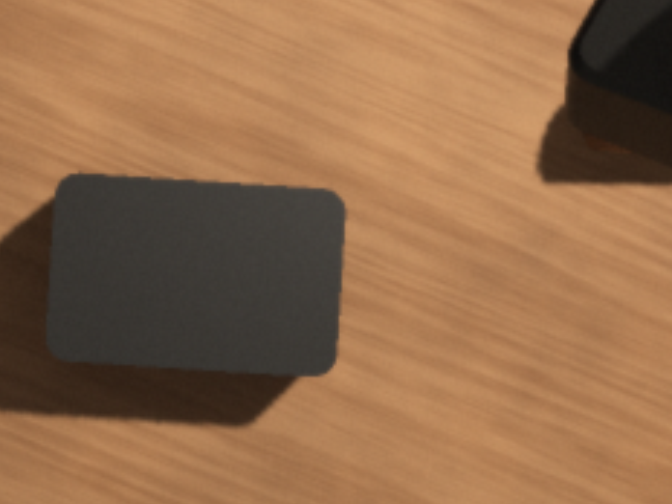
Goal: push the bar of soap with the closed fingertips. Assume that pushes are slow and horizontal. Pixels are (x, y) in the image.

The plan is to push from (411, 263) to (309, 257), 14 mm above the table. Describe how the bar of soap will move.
It slides along with almost no turn.
